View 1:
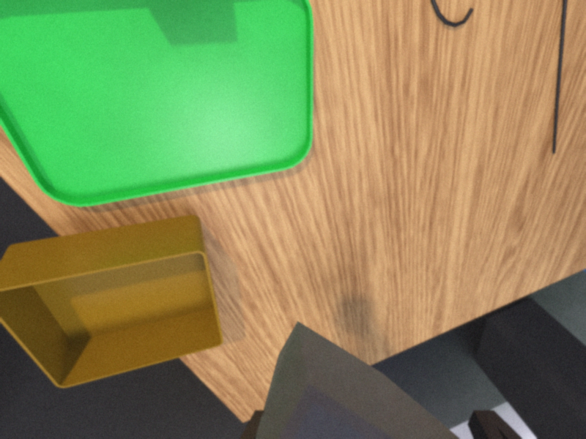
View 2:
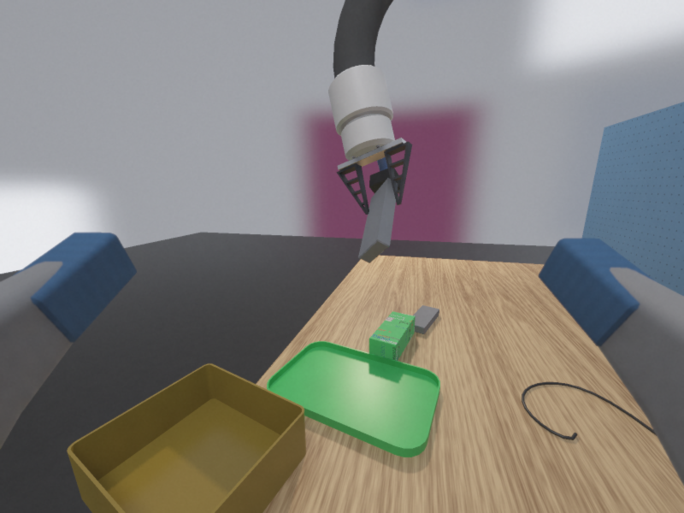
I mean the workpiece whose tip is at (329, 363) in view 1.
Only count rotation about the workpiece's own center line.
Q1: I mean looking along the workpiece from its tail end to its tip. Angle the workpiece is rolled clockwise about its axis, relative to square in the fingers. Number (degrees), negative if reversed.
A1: 31
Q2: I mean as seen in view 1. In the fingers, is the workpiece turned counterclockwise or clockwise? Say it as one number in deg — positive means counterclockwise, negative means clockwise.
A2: -31
